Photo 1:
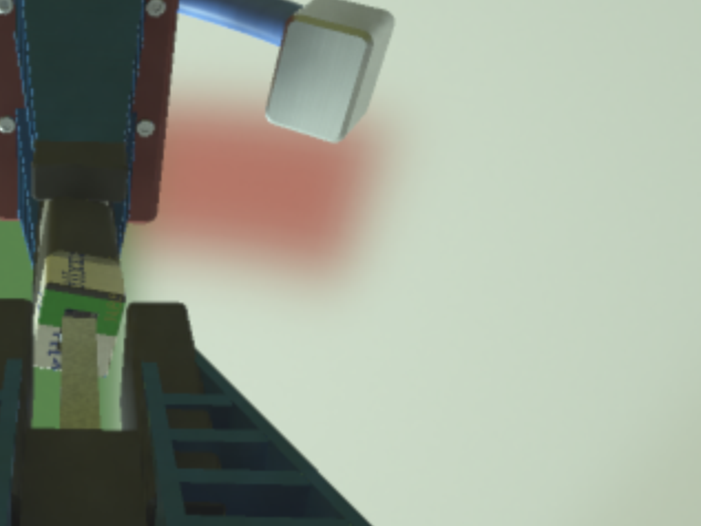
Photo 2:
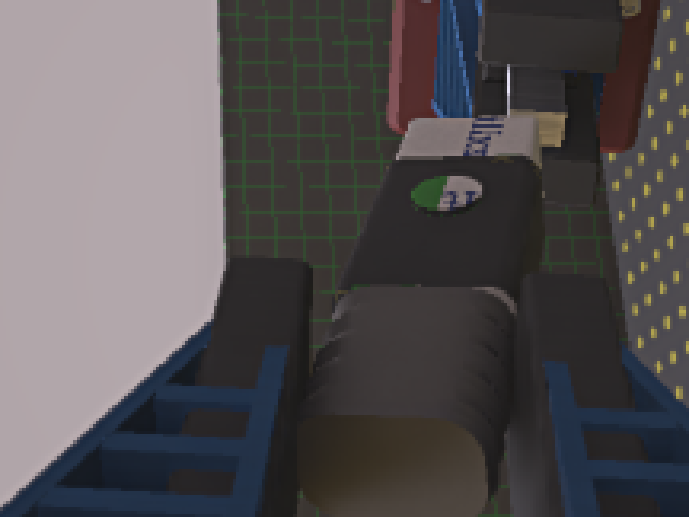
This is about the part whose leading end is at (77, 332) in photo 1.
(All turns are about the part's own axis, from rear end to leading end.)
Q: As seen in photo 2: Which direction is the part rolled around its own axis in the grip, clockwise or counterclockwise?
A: Counterclockwise
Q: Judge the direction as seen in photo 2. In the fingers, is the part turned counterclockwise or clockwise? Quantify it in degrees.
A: Counterclockwise, 10°
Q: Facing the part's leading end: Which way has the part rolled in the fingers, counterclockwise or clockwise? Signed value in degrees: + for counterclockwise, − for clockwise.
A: -10
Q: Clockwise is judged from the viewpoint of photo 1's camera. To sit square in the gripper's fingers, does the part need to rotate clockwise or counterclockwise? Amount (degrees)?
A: Counterclockwise, 10°
